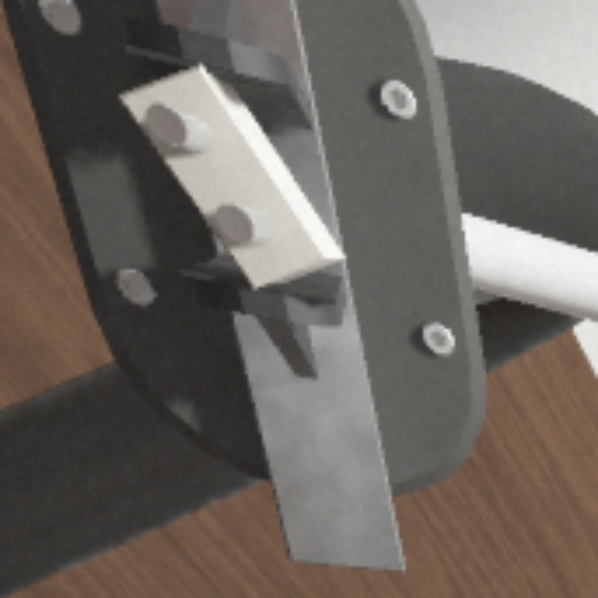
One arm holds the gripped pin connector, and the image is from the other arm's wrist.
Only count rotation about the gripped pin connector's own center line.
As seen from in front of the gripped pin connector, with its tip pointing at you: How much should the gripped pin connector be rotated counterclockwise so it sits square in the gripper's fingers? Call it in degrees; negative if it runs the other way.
-28
